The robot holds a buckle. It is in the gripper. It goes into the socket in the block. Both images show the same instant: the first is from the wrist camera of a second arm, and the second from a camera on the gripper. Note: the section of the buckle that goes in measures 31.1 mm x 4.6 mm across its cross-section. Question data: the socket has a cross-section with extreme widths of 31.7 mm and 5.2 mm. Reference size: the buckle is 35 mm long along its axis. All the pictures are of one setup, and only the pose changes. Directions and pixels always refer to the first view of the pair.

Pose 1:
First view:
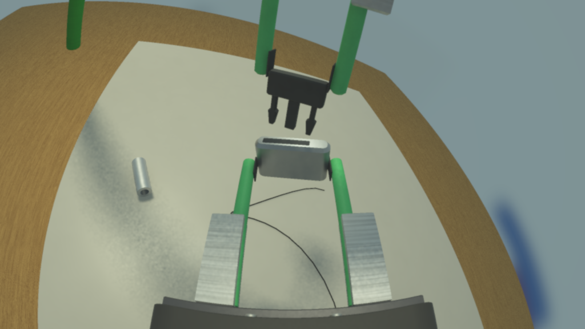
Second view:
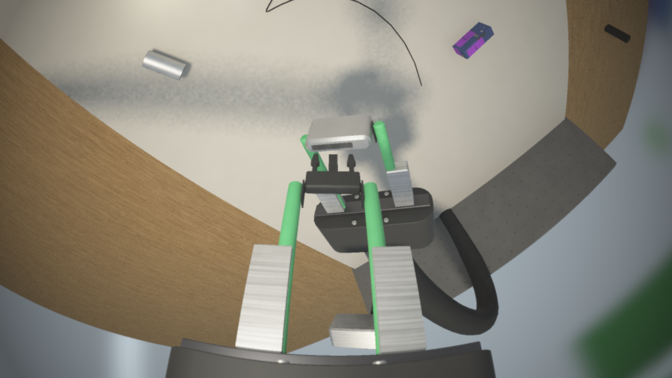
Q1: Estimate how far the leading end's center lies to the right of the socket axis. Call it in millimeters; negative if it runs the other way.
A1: 2.8

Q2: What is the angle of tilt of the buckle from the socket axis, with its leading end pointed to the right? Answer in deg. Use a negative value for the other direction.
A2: -9

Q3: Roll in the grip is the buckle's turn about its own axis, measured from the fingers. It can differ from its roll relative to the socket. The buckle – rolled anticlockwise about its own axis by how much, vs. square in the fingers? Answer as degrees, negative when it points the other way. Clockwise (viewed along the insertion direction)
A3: 0

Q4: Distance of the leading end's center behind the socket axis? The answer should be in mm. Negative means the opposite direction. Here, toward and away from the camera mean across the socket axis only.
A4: -0.2

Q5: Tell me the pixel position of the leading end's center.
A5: [289, 127]

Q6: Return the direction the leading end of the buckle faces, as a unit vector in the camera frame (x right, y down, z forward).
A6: [-0.15, 0.76, 0.64]

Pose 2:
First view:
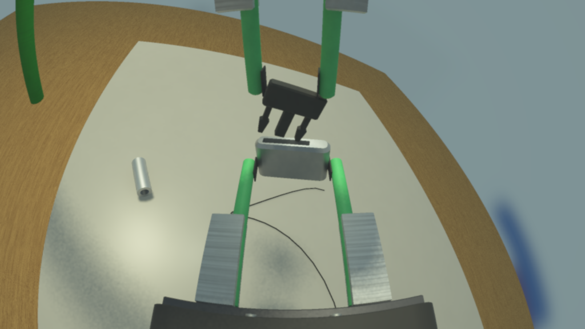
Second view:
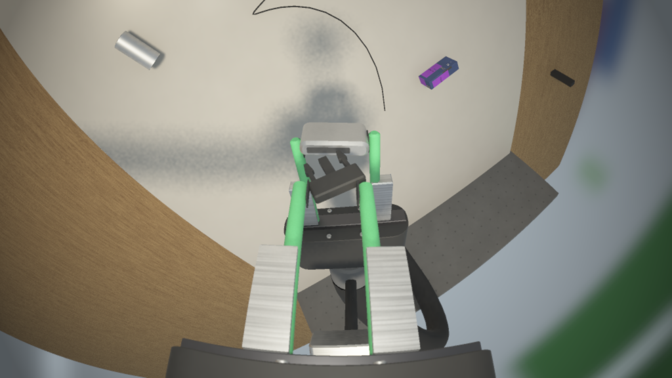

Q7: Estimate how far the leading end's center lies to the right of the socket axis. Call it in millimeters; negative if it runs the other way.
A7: -4.5

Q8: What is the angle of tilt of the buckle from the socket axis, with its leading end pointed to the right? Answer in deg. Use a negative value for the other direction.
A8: -22

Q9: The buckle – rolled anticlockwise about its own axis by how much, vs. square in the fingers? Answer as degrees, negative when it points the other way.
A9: 13

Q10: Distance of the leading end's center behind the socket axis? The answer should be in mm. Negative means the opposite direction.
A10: -1.9

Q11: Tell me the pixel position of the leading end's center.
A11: [278, 134]

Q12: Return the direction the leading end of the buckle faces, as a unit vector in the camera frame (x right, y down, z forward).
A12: [-0.37, 0.66, 0.65]
